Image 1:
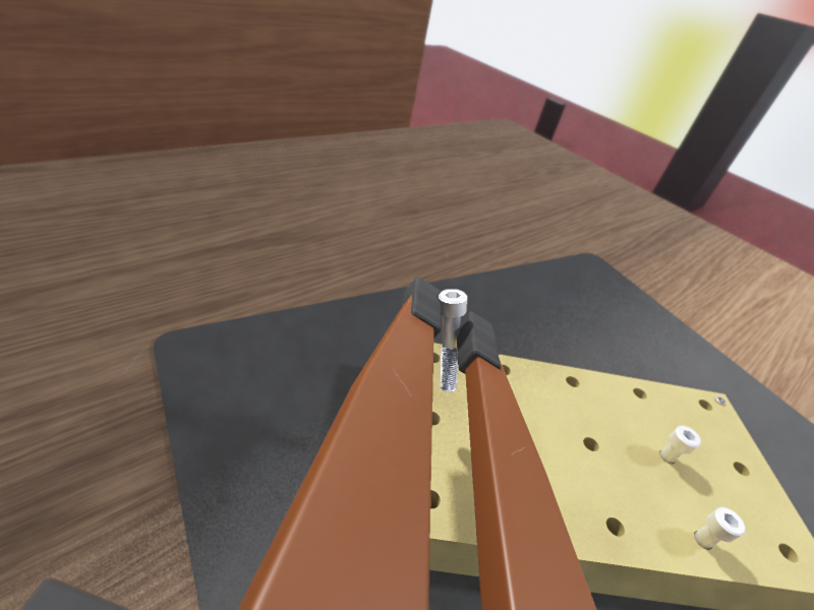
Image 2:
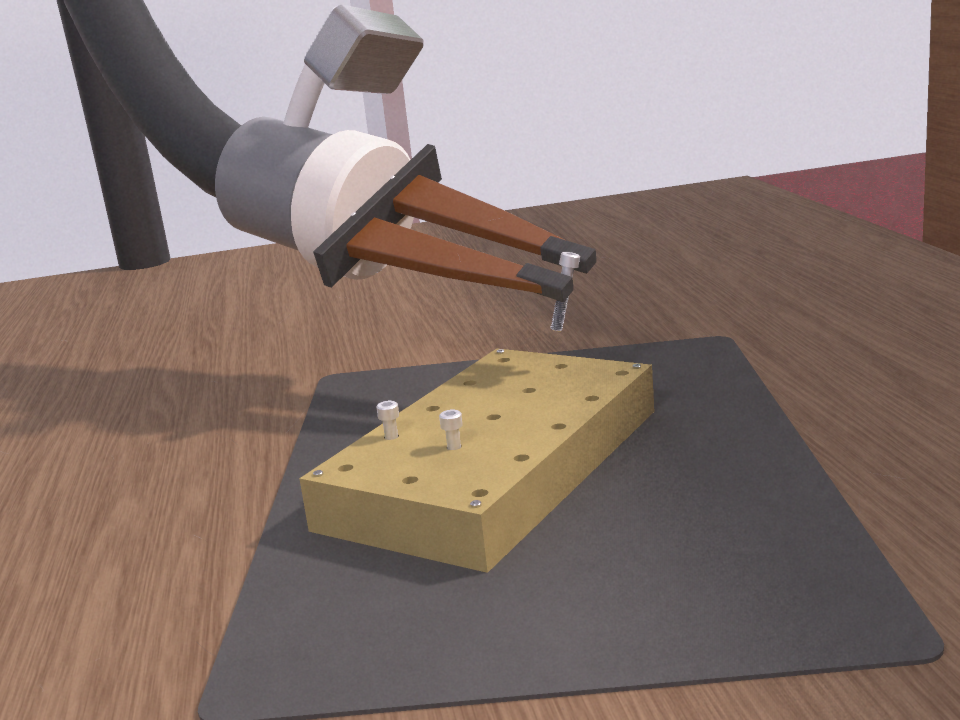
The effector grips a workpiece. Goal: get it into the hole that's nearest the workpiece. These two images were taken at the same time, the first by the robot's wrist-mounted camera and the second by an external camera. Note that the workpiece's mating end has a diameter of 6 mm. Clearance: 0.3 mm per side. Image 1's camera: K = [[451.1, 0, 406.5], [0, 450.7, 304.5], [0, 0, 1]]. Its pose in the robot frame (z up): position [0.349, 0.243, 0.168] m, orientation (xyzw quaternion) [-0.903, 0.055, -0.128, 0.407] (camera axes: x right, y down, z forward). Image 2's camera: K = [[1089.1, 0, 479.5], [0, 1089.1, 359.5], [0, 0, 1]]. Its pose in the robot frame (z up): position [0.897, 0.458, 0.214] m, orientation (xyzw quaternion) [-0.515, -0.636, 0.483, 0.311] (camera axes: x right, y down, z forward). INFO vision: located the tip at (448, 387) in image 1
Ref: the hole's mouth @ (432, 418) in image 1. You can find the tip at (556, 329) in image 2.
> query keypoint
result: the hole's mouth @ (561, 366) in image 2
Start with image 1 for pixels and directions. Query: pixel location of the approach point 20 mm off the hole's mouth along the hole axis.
(444, 385)
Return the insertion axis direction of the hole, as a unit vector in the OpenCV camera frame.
[-0.19, 0.75, 0.64]
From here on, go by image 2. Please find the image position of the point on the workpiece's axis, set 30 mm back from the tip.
(567, 269)
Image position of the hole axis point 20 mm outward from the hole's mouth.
(557, 328)
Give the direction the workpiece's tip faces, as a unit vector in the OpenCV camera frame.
[-0.17, 0.95, 0.27]
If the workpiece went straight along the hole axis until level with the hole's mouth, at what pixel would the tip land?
(559, 367)
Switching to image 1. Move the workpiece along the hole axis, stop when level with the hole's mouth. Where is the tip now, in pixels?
(435, 419)
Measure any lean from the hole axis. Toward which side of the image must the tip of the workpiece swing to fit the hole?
Left
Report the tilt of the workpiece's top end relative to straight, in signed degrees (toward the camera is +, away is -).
-7°
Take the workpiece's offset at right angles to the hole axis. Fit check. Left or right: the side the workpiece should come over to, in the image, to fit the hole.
Left
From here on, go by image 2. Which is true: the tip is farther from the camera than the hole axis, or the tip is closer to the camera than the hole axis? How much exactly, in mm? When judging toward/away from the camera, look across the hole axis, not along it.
closer, 1 mm
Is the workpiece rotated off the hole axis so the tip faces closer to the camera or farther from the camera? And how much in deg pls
closer, 5°
